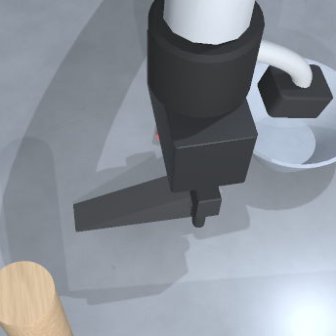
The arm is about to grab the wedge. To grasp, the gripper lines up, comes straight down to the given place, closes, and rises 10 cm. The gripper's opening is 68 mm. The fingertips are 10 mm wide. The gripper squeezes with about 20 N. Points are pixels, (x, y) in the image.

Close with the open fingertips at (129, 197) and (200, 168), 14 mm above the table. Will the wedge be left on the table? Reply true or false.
true
